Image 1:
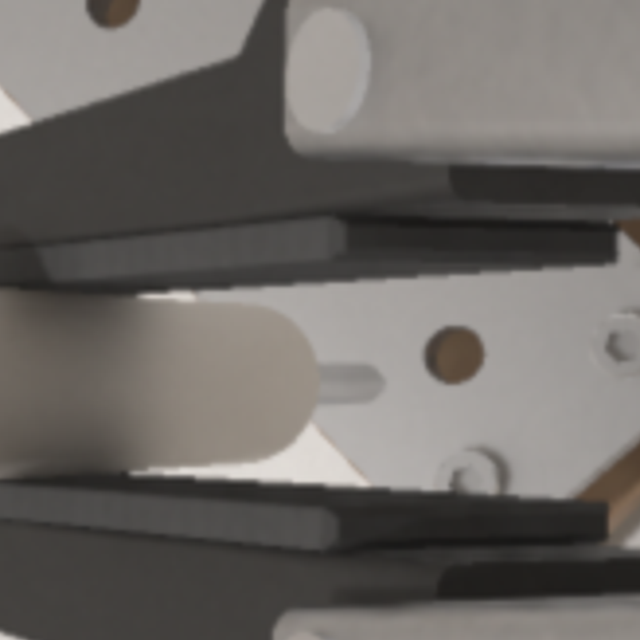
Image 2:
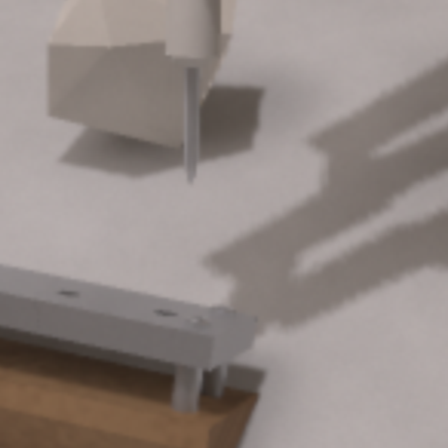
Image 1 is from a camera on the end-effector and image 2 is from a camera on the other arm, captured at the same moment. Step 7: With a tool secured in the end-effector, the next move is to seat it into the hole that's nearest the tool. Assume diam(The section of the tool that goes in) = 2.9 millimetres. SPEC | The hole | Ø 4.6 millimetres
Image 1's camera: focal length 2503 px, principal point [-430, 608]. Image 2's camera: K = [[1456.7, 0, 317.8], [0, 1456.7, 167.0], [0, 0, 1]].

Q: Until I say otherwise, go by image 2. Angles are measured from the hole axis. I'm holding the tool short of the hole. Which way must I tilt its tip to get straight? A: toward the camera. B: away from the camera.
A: A
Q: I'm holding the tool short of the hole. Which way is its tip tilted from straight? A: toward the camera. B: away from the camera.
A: B
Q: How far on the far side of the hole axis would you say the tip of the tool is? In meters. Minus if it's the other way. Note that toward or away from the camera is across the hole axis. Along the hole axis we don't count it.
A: -0.0030
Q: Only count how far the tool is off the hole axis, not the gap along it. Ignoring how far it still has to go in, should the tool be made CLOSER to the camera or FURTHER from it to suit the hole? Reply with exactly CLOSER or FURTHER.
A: FURTHER
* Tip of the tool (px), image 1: [384, 383]
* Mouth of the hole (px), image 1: [453, 354]
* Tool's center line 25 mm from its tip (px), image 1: [238, 384]
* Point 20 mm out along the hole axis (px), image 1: [405, 341]
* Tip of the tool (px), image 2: [190, 185]
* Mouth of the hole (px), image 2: [166, 313]
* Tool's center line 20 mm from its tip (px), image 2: [192, 78]
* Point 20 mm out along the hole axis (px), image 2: [181, 209]
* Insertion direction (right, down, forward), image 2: [-0.15, 0.99, 0.08]
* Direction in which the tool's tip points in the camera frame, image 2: [-0.03, 0.98, 0.20]
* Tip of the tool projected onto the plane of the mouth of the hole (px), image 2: [171, 317]
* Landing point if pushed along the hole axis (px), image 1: [447, 396]
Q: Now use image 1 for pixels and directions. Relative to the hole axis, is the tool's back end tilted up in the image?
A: No
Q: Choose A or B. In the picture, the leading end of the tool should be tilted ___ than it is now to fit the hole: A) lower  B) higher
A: A
